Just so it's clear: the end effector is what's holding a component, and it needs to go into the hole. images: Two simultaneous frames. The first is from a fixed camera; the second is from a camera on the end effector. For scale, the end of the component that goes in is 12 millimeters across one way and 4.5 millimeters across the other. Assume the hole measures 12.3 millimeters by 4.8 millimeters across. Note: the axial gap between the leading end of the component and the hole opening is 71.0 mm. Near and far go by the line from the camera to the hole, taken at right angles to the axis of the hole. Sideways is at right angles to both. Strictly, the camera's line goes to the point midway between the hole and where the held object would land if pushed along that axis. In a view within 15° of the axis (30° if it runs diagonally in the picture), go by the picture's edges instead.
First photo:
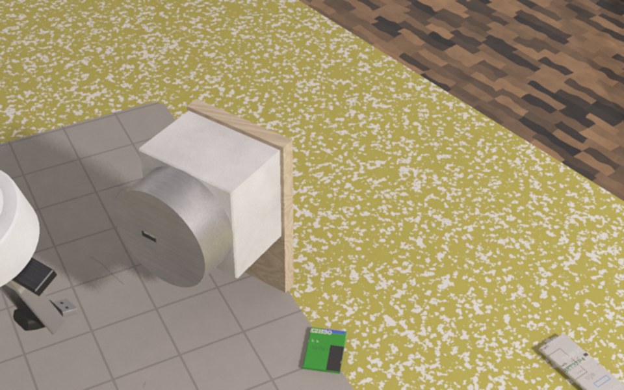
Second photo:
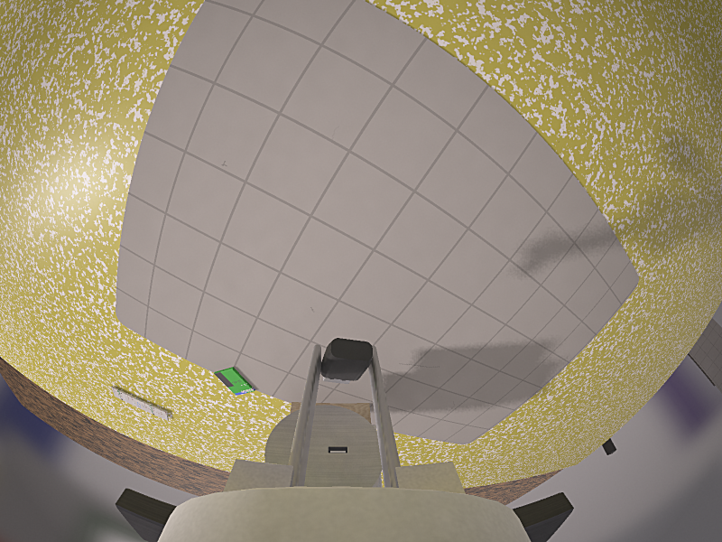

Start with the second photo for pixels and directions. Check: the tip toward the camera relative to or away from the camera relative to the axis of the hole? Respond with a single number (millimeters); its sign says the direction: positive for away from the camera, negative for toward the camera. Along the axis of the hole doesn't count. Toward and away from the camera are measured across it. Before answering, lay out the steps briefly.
The second photo: tip at (336, 378), hole at (337, 449)
The first photo: tip at (71, 306), hole at (148, 236)
Let g be the gap along the axis, d the offset away from the second photo's camera, and s the offset to the right in the second photo
s ≈ 0.2 mm
In the second photo it looks 33.6 mm out along the axis: 0.43 g + 0.9 d = 33.6
In the first photo it looks 62.5 mm out along the axis: 0.86 g + 0.39 d + 0.32 s = 62.5
Solving: g = 71.1 mm, d = 3.4 mm
=> 3.4
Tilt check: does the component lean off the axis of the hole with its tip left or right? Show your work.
Tip at (336, 378)
30 mm back along its center line: (349, 355)
If it were straight, that would be at (335, 330)
The difference has a component of 12.9 px right
At about 2.59 px/mm, that's 12.9 / 2.59 = 5.0 mm
Its rear end leans asin(5.0 / 30) = 10° that way, so its tip points left
=> Left
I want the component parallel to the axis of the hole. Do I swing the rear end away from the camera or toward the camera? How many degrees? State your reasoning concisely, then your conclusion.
Tip at (336, 378)
30 mm back along its center line: (349, 355)
If it were straight, that would be at (335, 330)
The difference has a component of 19.9 px toward the camera
At about 1.76 px/mm, that's 19.9 / 1.76 = 11.3 mm
Its rear end leans asin(11.3 / 30) = 22° that way, so its tip points away from the camera
=> Away, 22°
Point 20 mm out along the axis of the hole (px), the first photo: (128, 254)
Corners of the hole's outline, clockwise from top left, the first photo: (141, 230), (155, 237), (156, 242), (142, 235)
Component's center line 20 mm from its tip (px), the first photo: (43, 313)
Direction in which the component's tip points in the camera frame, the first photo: [0.65, -0.15, 0.74]
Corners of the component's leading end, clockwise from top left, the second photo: (323, 372), (348, 375), (348, 384), (322, 381)
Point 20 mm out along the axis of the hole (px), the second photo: (337, 435)
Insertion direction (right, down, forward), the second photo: [-0.04, 0.87, 0.49]
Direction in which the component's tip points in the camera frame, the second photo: [-0.23, 0.61, 0.76]
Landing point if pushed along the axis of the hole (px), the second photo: (338, 445)
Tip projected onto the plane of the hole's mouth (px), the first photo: (149, 239)
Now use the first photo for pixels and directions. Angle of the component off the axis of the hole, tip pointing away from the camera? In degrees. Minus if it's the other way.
11
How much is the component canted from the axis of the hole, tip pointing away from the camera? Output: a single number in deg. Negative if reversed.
11
